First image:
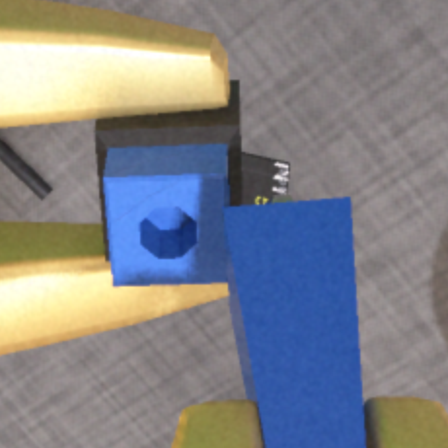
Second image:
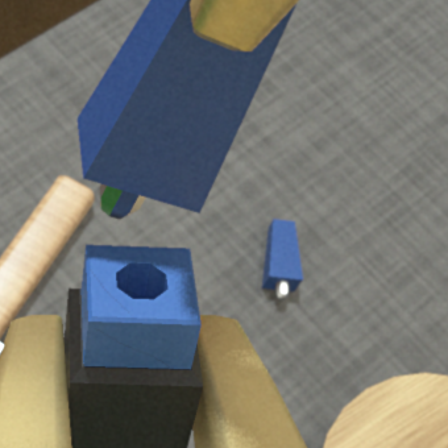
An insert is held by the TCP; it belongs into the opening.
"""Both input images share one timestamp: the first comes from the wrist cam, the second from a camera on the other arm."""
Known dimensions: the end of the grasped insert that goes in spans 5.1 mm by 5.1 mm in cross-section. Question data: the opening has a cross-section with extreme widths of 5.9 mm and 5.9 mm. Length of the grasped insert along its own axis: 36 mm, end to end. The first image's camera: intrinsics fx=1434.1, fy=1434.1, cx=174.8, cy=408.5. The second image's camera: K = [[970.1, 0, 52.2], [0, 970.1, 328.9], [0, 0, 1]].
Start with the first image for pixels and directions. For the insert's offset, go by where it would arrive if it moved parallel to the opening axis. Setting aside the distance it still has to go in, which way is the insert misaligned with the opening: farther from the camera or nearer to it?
Nearer
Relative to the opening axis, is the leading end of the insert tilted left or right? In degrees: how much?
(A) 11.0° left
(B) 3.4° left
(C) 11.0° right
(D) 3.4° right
B
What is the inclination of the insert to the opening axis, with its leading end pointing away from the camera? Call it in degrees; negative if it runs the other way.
-18.5
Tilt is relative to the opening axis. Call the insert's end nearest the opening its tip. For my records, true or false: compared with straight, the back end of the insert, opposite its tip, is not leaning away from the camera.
False
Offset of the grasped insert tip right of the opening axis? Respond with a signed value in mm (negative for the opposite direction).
11.6
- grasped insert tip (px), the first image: [281, 207]
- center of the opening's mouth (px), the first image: [168, 233]
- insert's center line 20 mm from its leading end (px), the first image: [300, 356]
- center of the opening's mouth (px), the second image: [141, 280]
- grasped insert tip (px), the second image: [113, 209]
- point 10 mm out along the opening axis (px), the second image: [152, 214]
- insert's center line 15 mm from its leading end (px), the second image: [167, 109]
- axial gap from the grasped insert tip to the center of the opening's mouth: 0.7 mm
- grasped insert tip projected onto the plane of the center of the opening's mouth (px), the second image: [112, 213]
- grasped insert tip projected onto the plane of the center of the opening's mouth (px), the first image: [281, 204]
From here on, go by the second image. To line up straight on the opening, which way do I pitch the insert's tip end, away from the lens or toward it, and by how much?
Away from the lens, 5.8°
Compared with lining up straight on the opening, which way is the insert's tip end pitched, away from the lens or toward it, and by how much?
Toward the lens, 5.8°
